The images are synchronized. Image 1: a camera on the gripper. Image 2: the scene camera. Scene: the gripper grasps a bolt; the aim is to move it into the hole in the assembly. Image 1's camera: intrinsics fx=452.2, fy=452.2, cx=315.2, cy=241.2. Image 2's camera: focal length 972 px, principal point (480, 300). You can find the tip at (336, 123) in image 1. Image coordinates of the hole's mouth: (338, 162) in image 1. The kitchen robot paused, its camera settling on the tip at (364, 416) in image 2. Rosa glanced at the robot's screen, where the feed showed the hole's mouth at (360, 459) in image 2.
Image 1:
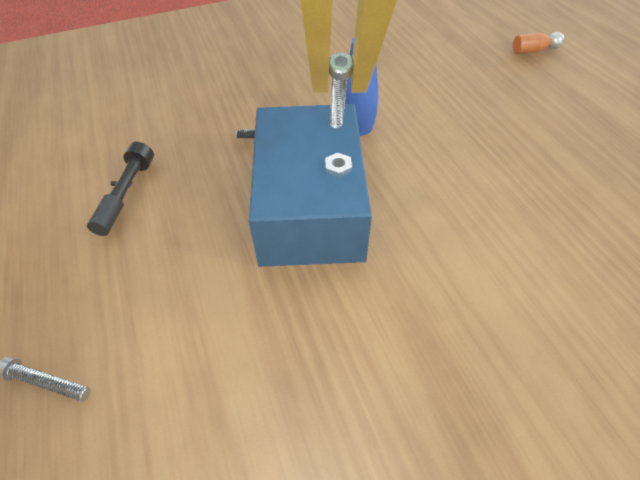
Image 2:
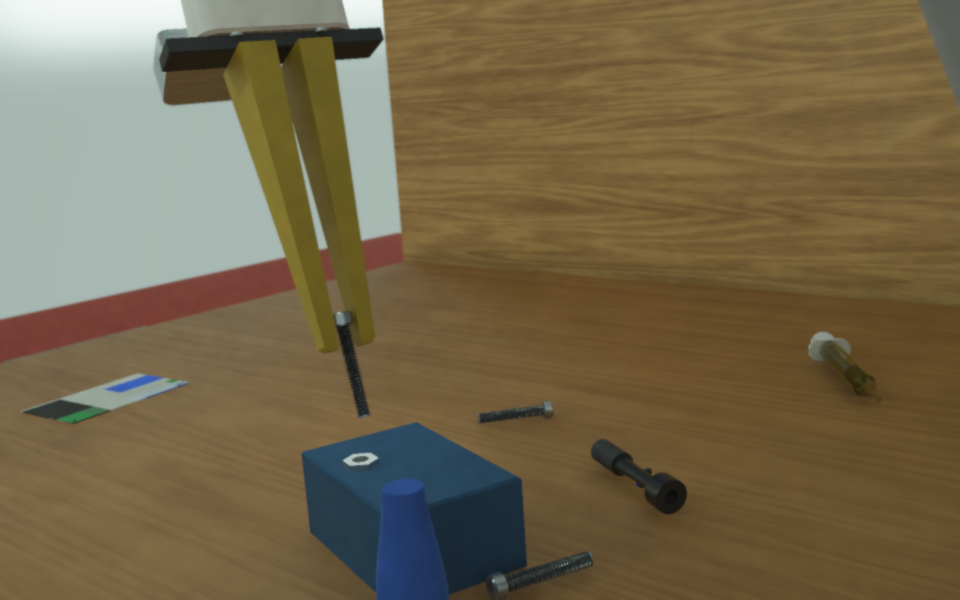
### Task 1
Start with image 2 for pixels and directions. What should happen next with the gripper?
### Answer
Swing the bolt's tail end 8° to the right and 19° nearer to the camera, pivoting on its tip. Move the bolt 3 mm to the left and 5 mm further from the camera. Then slide it straight in.

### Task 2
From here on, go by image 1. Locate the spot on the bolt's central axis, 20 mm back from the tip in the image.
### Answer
(338, 96)

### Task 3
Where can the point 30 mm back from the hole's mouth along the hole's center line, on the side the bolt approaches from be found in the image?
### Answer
(339, 109)

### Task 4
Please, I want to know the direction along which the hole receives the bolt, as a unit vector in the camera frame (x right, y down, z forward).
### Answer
[0.02, 0.61, 0.79]

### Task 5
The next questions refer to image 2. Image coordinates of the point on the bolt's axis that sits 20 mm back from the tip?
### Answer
(352, 365)

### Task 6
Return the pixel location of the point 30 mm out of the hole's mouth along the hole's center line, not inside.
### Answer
(353, 385)

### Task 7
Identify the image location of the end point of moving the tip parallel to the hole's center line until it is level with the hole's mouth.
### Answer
(369, 462)

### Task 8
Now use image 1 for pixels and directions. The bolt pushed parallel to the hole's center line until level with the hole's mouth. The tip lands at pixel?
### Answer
(335, 154)

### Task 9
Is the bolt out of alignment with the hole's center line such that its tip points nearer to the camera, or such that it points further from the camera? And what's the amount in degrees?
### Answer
20° further

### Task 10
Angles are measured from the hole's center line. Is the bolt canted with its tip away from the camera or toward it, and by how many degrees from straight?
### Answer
Tip away from the camera, 20°

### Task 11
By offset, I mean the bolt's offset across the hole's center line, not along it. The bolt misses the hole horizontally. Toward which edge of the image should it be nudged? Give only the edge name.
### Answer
right

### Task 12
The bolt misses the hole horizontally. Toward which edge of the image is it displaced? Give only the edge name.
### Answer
left
